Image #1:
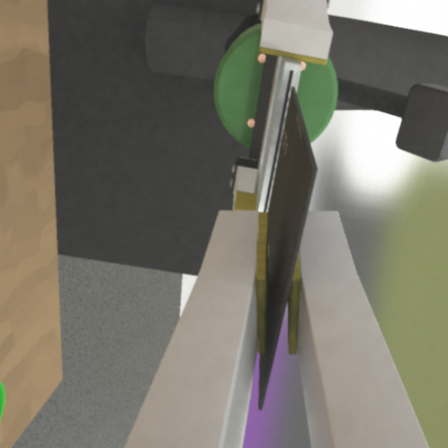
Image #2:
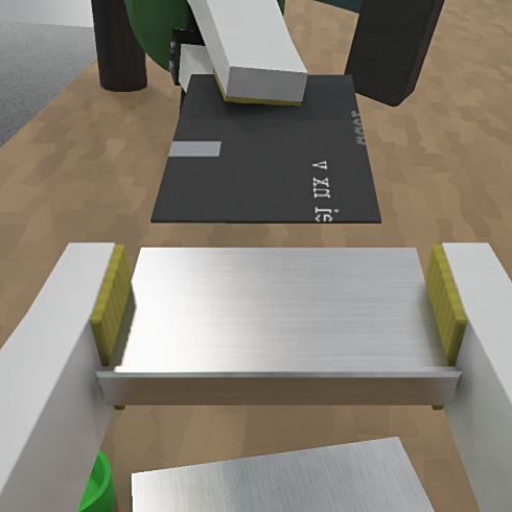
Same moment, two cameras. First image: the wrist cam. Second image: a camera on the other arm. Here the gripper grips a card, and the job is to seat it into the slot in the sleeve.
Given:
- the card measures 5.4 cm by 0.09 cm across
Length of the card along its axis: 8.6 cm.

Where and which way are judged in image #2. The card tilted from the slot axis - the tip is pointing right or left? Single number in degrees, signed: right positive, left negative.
0
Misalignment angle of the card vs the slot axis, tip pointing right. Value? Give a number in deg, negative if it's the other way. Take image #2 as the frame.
0
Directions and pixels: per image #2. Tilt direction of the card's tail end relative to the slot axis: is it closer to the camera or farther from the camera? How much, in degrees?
closer, 1°
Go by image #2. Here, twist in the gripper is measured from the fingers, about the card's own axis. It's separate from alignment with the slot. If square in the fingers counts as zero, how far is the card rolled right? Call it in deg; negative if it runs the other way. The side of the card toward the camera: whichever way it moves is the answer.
-10
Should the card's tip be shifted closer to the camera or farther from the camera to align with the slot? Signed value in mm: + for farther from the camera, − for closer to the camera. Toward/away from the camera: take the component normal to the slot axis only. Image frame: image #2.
1
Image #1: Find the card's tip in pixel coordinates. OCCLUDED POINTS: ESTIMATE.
(277, 168)
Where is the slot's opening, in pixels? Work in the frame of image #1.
(276, 149)
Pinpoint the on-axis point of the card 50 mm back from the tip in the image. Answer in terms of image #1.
(280, 228)
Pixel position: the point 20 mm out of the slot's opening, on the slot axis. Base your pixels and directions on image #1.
(277, 166)
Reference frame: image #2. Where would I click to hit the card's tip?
(266, 222)
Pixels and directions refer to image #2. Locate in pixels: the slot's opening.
(278, 257)
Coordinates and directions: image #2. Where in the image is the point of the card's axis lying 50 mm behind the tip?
(269, 124)
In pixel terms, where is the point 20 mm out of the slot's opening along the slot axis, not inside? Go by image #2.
(278, 207)
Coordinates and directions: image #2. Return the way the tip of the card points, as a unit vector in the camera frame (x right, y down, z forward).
[-0.01, 0.67, -0.74]
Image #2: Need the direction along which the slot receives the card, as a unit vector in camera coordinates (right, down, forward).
[0.00, 0.67, -0.74]
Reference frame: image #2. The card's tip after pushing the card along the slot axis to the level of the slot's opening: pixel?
(265, 255)
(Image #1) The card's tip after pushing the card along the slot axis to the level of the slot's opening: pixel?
(276, 157)
